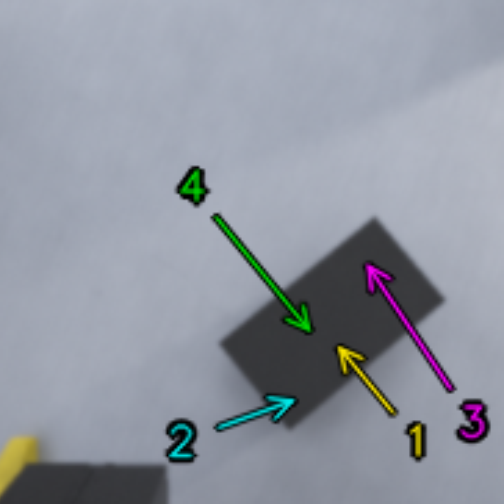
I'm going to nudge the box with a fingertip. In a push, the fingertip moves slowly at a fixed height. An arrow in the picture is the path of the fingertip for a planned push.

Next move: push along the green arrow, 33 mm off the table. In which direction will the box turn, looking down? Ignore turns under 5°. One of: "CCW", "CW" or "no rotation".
CCW
